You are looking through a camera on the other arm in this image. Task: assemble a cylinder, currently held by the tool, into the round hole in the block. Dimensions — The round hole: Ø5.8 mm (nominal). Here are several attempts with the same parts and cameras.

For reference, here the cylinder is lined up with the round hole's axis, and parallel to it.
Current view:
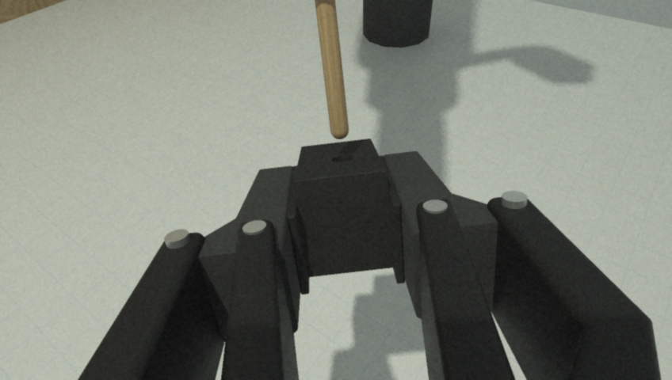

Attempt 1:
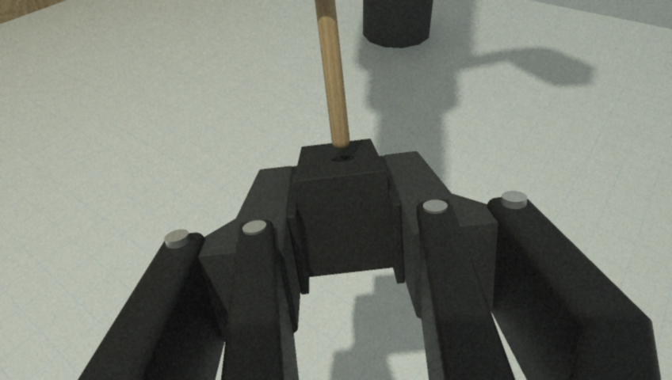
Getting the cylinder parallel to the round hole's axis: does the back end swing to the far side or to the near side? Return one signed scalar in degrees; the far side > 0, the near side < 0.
0

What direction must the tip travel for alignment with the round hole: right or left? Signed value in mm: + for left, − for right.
0

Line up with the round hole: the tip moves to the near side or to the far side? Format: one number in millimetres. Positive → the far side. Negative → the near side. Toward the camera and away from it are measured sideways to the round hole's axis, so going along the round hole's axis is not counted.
0

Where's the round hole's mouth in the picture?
(342, 158)

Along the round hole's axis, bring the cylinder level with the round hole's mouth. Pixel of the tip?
(342, 158)

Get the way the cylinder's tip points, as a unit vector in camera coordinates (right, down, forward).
[0.11, 0.94, 0.32]

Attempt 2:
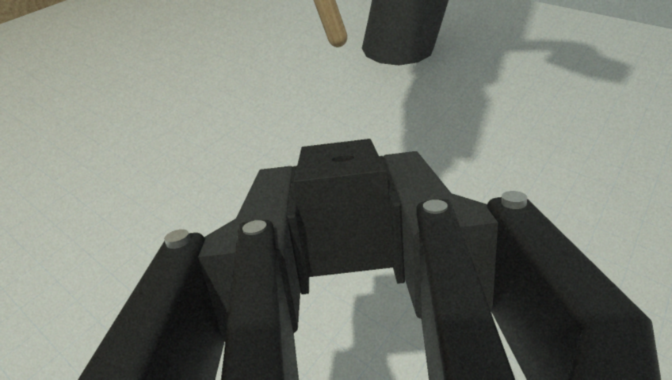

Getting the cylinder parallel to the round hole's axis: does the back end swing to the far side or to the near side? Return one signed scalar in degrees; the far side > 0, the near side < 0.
10

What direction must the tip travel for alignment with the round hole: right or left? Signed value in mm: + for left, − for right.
2

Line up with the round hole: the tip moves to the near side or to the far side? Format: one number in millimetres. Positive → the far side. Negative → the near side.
0

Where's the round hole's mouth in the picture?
(342, 158)

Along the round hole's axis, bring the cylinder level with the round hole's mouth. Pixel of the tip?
(352, 157)

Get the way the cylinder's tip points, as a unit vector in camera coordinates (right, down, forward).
[0.35, 0.82, 0.45]

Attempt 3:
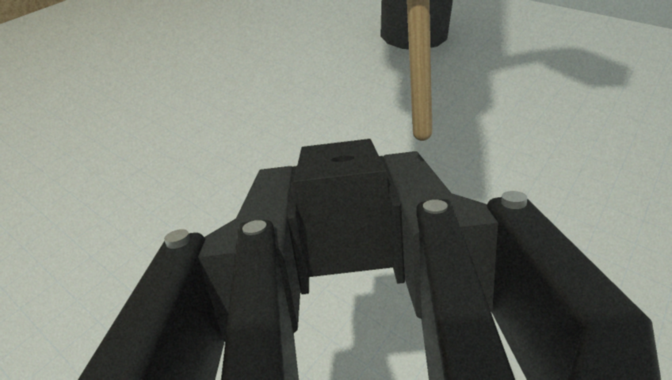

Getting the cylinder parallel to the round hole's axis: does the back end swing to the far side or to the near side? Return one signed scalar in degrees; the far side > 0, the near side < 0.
5

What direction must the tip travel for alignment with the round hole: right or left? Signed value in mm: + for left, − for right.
20

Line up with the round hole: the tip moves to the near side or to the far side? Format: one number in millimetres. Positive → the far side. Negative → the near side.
3

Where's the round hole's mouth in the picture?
(342, 158)

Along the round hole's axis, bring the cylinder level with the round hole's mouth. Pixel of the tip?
(423, 154)

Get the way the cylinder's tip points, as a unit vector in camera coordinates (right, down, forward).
[0.11, 0.91, 0.39]

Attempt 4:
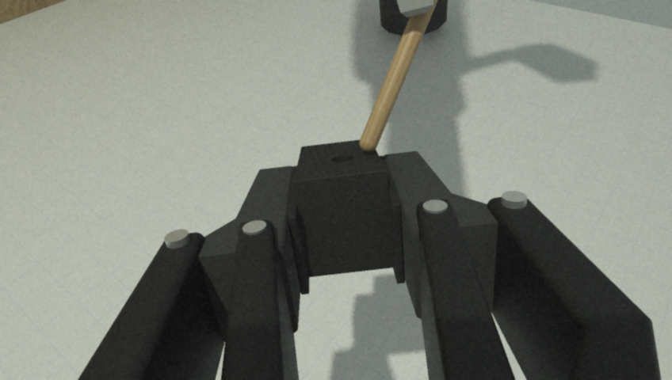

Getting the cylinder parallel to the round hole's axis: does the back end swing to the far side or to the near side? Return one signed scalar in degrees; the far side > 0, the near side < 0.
-12

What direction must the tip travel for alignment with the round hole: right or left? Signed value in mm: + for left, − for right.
6

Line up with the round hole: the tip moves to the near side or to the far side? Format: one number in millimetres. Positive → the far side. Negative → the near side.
0

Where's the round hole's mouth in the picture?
(342, 158)

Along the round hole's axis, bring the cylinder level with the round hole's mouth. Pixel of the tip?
(365, 156)

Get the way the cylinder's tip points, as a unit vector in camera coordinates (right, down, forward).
[-0.37, 0.92, 0.12]

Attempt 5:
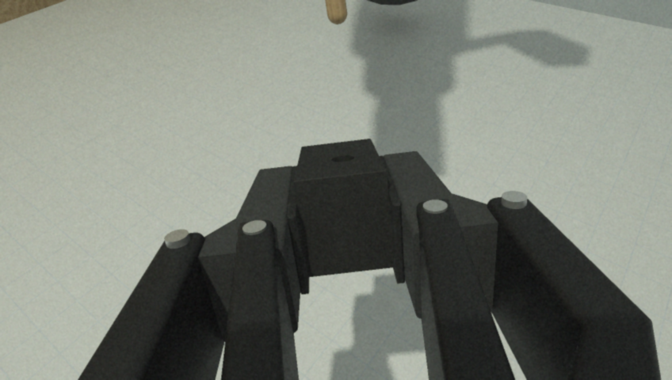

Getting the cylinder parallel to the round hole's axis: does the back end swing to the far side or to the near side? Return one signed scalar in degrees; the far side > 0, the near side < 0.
3

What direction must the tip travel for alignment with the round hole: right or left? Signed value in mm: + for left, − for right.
3

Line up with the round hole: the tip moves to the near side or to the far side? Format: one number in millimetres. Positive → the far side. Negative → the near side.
0

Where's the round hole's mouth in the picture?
(342, 158)

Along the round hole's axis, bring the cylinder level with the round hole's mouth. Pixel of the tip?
(352, 157)

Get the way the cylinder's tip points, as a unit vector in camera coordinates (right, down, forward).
[0.15, 0.92, 0.37]

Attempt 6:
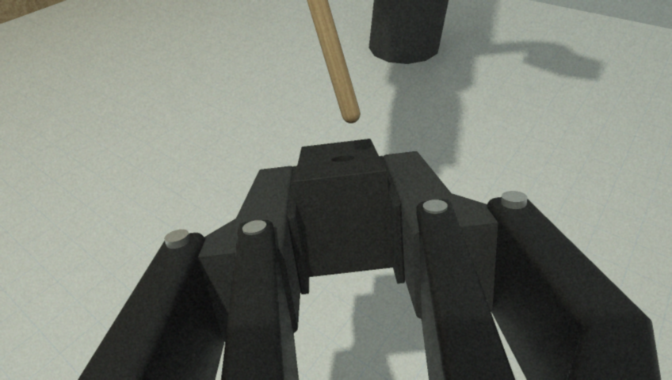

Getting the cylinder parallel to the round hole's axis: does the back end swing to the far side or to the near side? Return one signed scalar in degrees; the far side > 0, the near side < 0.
-3

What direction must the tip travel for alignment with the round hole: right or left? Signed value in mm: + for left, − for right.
4

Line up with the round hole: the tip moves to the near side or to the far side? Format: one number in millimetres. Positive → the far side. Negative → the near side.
1

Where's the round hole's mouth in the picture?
(342, 158)

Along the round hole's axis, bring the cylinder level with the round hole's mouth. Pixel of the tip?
(357, 158)

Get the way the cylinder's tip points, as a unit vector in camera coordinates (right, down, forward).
[0.30, 0.92, 0.25]

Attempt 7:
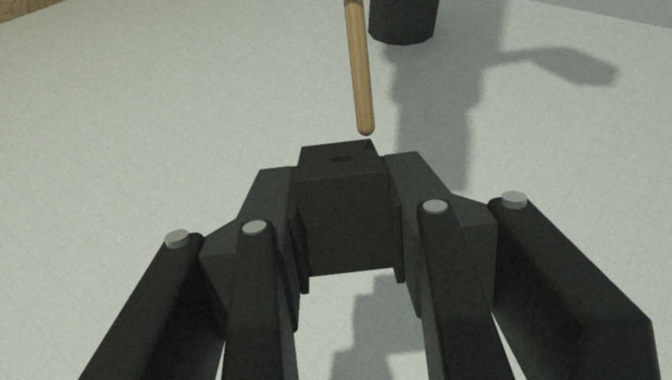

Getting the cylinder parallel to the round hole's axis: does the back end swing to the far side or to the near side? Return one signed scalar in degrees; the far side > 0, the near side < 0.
-2

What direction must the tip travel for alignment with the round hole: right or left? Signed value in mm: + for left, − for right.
7

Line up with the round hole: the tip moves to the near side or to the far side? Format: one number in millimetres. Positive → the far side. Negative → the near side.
-3

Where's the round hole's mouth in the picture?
(342, 158)

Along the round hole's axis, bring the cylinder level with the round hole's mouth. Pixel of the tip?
(368, 153)

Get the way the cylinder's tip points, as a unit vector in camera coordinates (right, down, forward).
[0.12, 0.95, 0.29]
